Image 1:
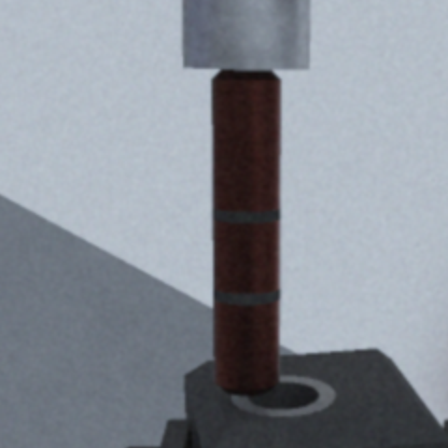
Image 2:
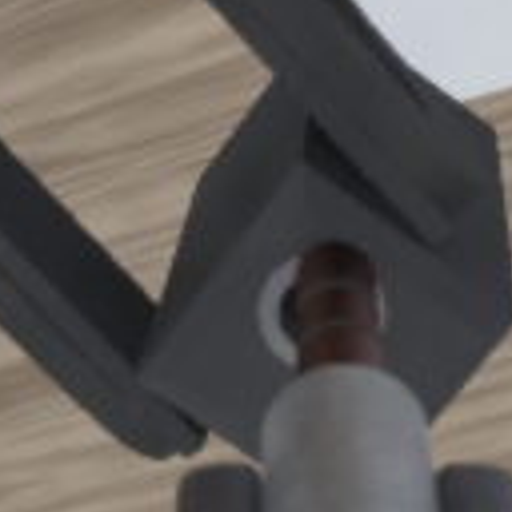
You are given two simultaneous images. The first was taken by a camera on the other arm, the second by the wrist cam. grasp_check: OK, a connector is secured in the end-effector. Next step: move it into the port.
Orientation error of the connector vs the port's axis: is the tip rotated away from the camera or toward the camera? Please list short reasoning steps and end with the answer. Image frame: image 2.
If it were straight, the connector would be seen about 17° from end-on
It's seen about 22° from end-on
Its back end leans 22 - 17 = 5° away from the camera, so its tip points toward the camera
=> toward
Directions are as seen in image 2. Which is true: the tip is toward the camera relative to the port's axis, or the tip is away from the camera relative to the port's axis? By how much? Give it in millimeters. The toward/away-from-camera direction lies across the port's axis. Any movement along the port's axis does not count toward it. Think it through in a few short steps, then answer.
Image 2: tip at [334, 273], port at [321, 313]
Image 1: tip at [246, 389], port at [283, 395]
Let g be the gap along the axis, d the offset away from image 2's camera, and s the offset to the right in image 2
s ≈ 0.7 mm
In image 2 it looks -3.3 mm out along the axis: 0.32 g + 0.95 d - 0.01 s = -3.3
In image 1 it looks 0.6 mm out along the axis: 0.92 g + 0.25 d + 0.3 s = 0.6
Solving: g = 1.5 mm, d = -4.0 mm
=> toward, 4.0 mm
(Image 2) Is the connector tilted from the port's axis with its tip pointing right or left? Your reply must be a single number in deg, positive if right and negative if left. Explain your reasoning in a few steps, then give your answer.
Tip at [334, 273]
30 mm back along its center line: [344, 439]
If it were straight, that would be at [321, 404]
The difference has a component of 27.6 px right
At about 14.7 px/mm, that's 27.6 / 14.7 = 1.9 mm
Its back end leans asin(1.9 / 30) = 4° that way, so its tip points left
=> -4
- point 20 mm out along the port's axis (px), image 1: [280, 195]
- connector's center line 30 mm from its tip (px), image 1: [246, 68]
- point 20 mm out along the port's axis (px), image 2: [312, 399]
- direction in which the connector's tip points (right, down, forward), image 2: [0.00, -0.47, 0.88]
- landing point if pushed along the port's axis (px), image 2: [335, 267]
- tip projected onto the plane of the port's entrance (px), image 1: [247, 404]
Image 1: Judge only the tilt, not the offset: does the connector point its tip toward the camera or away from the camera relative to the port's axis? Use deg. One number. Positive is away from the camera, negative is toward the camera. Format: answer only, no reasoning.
-6
